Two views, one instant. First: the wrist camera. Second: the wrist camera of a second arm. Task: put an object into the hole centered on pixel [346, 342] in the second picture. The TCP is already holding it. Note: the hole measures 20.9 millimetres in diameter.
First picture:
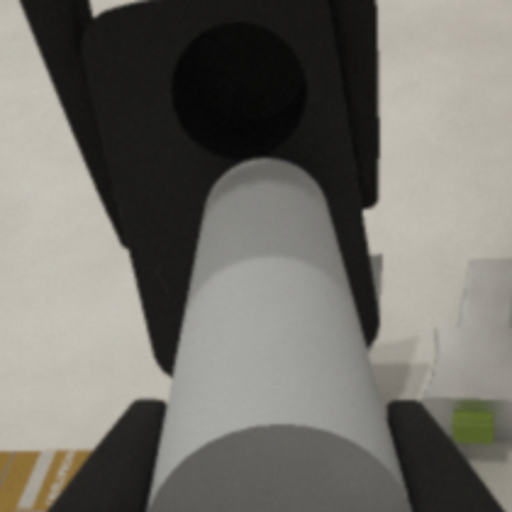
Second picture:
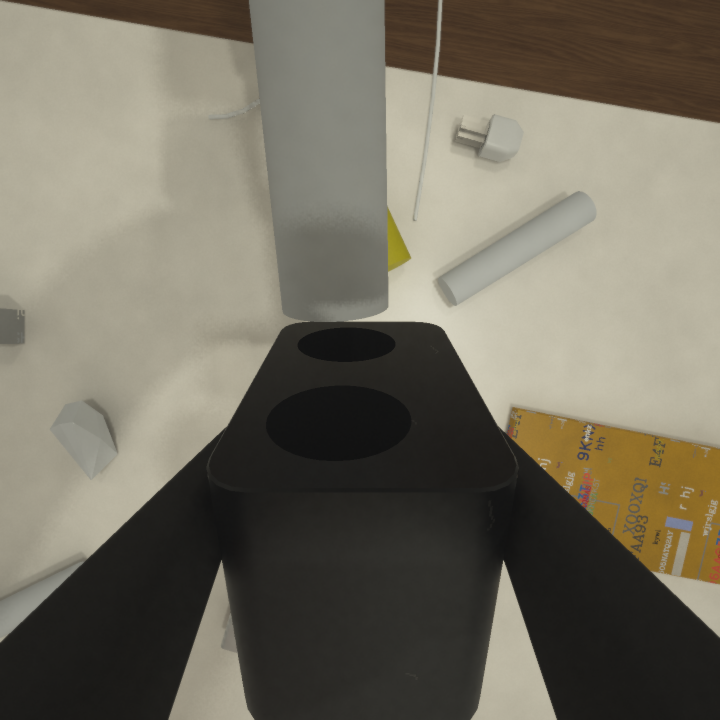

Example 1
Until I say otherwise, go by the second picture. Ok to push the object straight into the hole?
No. Swing the object's tail end 2° right, pivoting on its tip. Shift the object 2.0 mm right and 13.2 mm away from the camera. Then slide it straight in.
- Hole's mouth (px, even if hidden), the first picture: x=275, y=282
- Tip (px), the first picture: x=266, y=220
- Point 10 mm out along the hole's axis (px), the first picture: x=274, y=301
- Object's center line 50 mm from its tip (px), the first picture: x=271, y=344
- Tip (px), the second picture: x=335, y=306
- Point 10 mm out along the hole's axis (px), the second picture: x=346, y=297
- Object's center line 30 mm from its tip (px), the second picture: x=323, y=110
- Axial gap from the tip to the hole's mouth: 11.6 mm
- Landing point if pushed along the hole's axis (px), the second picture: x=337, y=367
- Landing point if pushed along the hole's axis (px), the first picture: x=268, y=202
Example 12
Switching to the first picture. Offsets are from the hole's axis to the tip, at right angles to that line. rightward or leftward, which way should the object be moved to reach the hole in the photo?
rightward
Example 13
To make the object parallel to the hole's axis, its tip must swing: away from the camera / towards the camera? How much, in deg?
0°
